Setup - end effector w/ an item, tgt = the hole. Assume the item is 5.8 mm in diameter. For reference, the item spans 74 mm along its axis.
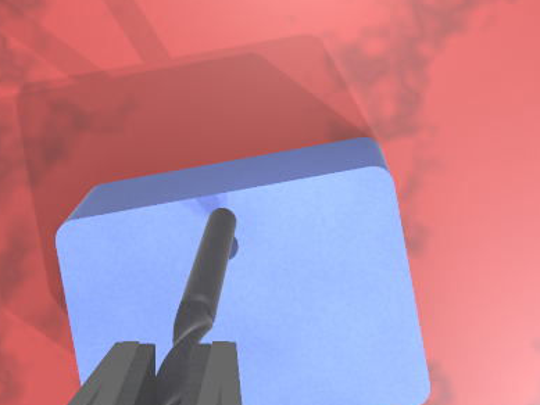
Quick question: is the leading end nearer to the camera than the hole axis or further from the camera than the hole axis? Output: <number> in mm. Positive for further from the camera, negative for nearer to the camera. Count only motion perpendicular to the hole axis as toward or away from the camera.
-5.9
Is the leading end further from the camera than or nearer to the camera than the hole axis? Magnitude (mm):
5.9 mm nearer
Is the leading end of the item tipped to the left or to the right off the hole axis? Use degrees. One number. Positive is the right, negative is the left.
0
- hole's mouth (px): [223, 246]
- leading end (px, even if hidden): [222, 221]
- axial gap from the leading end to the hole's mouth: 2.3 mm
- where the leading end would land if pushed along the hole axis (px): [223, 216]
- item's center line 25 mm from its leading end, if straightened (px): [204, 286]
